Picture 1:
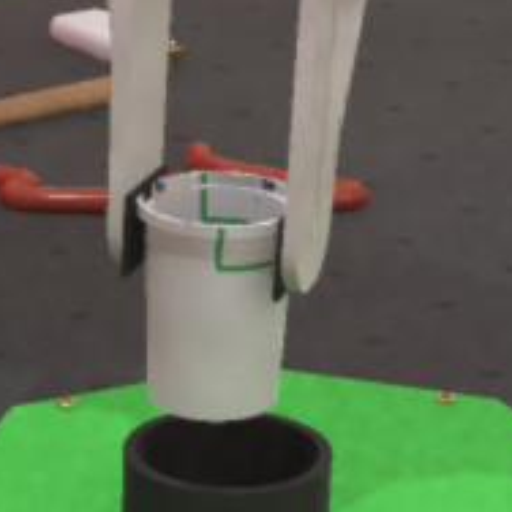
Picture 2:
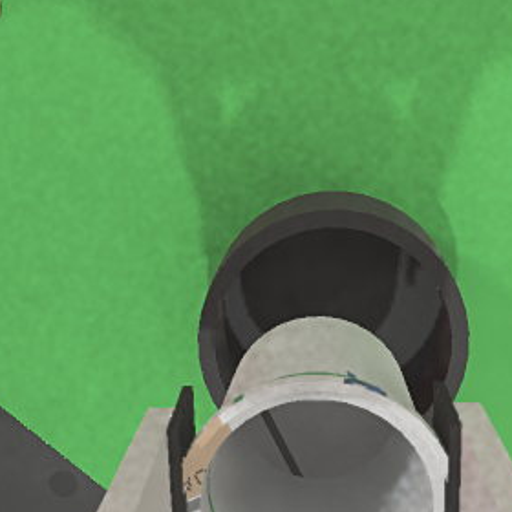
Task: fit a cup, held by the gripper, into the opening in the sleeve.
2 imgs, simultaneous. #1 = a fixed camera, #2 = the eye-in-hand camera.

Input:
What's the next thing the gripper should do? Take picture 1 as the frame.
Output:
It's lined up and straight, so push it straight in.
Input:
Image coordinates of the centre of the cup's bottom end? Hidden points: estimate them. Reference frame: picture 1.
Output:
(212, 394)
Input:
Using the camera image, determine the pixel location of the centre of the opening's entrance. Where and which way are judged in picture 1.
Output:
(227, 449)
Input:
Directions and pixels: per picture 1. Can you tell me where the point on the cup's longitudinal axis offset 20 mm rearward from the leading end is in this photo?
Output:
(217, 287)
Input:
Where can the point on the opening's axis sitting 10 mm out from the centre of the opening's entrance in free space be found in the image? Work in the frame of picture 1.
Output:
(230, 397)
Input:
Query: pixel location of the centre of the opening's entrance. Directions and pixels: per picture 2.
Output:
(332, 346)
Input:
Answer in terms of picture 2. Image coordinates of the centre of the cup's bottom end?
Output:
(318, 401)
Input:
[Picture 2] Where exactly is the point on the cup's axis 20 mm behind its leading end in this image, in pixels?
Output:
(317, 459)
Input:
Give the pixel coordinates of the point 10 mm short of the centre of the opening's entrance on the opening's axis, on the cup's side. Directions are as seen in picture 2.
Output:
(333, 367)
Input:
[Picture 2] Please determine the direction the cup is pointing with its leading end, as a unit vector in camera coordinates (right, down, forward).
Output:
[0.04, -0.34, 0.94]
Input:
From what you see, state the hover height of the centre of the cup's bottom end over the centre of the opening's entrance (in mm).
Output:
11.8 mm
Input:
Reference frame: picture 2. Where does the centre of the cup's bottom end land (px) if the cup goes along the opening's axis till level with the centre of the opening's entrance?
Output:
(318, 374)
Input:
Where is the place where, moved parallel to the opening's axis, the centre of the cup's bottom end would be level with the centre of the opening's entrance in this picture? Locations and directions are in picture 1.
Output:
(209, 456)
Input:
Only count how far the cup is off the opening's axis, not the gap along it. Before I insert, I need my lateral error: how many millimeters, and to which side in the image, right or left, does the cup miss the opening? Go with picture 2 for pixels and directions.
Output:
1.9 mm, left
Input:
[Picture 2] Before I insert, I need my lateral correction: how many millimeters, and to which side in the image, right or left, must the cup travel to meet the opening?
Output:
1.9 mm, right
